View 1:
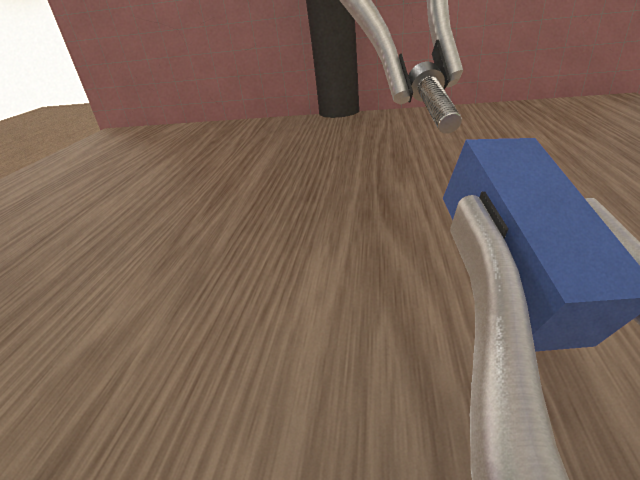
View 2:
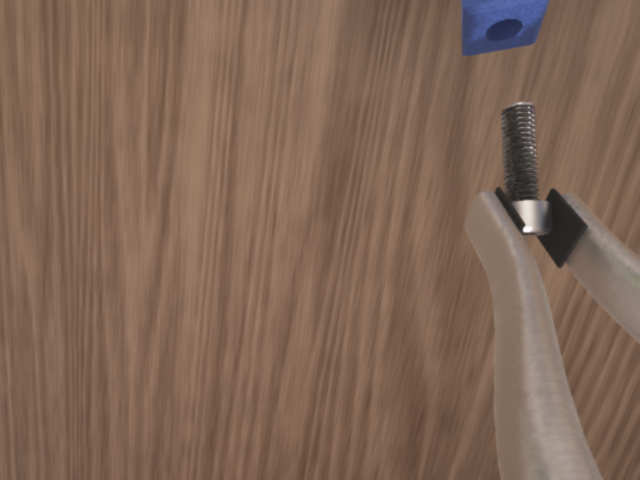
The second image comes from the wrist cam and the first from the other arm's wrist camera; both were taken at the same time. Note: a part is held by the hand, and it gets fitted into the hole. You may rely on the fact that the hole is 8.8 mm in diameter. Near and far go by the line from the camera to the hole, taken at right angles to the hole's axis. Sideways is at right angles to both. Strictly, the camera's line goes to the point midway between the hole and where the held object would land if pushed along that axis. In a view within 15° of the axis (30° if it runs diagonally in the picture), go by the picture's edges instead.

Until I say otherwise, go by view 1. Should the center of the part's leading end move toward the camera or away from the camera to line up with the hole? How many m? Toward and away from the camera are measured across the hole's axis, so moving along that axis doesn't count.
0.002 m away
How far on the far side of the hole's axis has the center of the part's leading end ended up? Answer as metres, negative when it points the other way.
-0.002
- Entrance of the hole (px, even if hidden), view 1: (482, 166)
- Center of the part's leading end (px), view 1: (450, 123)
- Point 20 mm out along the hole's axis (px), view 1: (458, 127)
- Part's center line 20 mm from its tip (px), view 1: (431, 92)
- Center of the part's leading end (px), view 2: (517, 108)
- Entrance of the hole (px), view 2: (503, 30)
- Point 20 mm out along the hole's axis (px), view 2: (506, 103)
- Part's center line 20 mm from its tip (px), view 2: (520, 185)
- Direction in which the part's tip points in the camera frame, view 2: [0.02, -0.99, 0.11]
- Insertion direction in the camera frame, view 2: [0.02, -0.99, 0.11]
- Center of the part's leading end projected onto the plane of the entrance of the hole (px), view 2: (513, 28)
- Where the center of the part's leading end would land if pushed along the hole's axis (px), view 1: (475, 166)
